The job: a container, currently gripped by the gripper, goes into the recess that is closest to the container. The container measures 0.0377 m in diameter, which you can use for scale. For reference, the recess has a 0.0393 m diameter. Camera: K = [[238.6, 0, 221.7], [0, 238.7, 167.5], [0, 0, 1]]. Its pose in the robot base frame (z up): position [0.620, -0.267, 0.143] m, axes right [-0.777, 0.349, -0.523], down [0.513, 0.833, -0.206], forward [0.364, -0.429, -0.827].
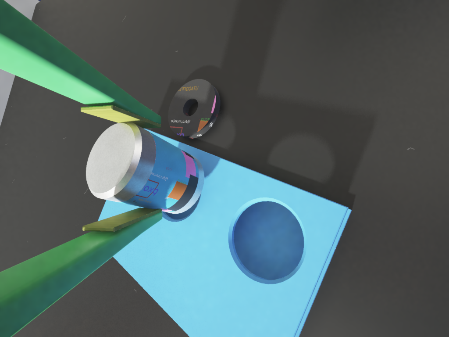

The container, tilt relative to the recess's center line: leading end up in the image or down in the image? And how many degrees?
down, 5.2°

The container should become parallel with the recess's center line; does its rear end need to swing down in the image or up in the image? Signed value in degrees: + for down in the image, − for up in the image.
5.2

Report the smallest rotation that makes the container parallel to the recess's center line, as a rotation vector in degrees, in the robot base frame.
[-4, 3, 0]

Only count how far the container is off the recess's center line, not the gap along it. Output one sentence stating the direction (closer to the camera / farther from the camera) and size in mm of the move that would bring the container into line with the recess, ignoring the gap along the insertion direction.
Move it 9.5 mm farther from the camera.

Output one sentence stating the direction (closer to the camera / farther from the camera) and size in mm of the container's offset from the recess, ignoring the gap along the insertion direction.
The container is 9.5 mm closer to the camera.

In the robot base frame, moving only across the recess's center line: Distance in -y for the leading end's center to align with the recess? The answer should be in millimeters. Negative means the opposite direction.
2.5

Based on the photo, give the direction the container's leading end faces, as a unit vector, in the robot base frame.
[0.05, 0.07, -1.00]

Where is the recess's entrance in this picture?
(176, 189)

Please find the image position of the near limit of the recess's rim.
(199, 194)

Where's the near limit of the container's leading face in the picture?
(202, 188)

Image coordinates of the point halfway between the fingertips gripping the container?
(150, 168)

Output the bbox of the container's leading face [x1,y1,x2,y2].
[161, 158, 203, 210]

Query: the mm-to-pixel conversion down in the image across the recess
1.5

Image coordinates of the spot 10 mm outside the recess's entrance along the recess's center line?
(166, 187)

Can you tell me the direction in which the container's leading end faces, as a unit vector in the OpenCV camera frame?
[0.50, 0.29, 0.81]

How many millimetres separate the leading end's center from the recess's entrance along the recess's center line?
7.3 mm

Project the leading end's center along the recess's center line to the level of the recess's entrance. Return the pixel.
(188, 185)

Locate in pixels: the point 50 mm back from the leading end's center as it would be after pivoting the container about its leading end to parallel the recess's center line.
(107, 167)

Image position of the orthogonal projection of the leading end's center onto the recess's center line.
(169, 188)
